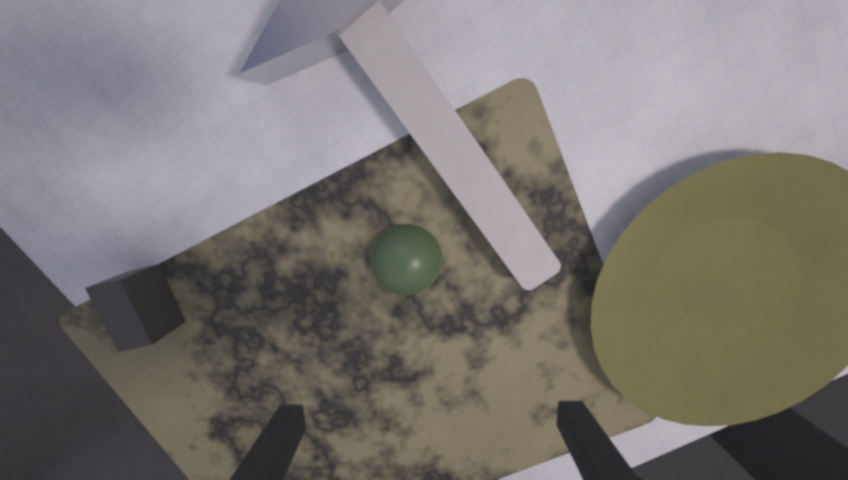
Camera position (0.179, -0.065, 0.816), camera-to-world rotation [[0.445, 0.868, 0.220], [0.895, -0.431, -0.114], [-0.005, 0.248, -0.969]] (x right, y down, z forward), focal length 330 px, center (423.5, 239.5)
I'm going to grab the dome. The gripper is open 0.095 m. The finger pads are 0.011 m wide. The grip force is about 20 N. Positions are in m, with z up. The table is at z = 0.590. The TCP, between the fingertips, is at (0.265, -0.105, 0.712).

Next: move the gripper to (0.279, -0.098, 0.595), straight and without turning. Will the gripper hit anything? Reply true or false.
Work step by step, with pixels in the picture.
Path of the gripper's tip: (430, 415) to (445, 304)
Height above the table: 0.122 m to 0.005 m
Nothing is in the way.
Answer: false
